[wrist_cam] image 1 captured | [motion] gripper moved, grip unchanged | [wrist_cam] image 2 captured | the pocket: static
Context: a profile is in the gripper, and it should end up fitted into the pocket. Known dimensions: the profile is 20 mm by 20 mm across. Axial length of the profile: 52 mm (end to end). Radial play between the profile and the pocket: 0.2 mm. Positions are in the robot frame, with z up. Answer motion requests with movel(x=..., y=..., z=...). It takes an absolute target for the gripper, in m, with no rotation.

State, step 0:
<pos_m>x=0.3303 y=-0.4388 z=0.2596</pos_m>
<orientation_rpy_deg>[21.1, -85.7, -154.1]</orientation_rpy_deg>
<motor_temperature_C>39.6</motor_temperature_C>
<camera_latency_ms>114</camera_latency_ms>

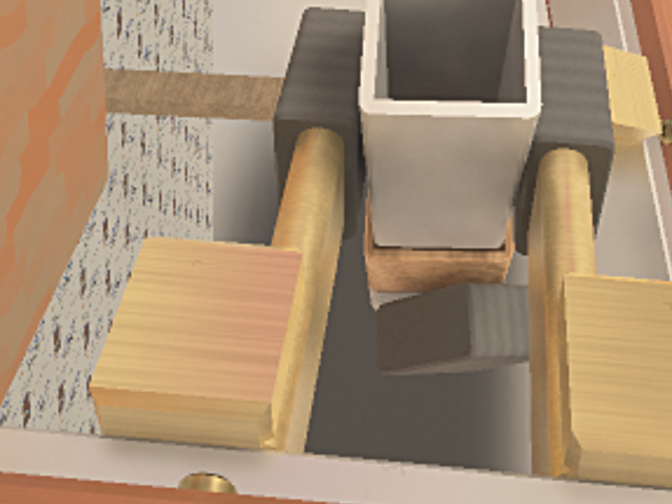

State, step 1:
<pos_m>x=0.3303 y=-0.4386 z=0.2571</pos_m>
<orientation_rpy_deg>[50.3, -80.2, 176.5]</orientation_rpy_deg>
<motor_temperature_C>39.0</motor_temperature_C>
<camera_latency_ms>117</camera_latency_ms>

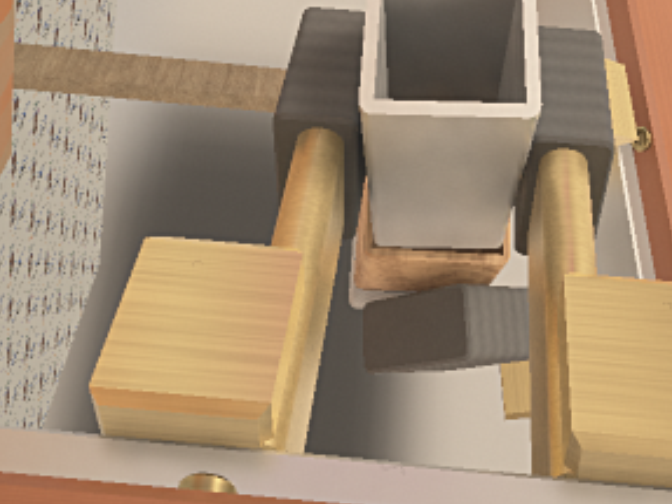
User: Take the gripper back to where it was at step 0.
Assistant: movel(x=0.3303, y=-0.4388, z=0.2596)
